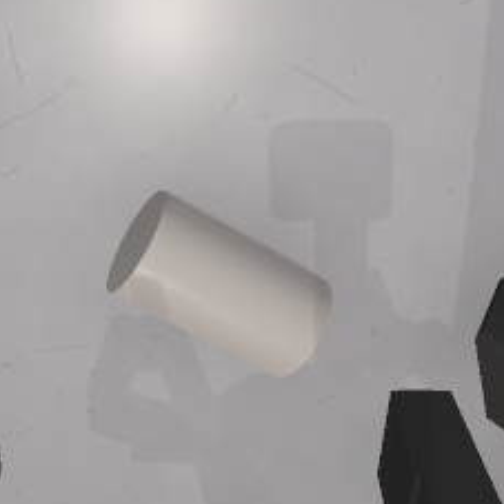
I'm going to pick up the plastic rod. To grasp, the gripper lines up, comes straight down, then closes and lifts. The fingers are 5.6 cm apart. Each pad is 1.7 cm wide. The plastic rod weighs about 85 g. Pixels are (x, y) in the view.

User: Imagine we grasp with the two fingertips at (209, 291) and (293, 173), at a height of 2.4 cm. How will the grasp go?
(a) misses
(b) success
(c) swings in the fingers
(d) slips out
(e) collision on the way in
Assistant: e
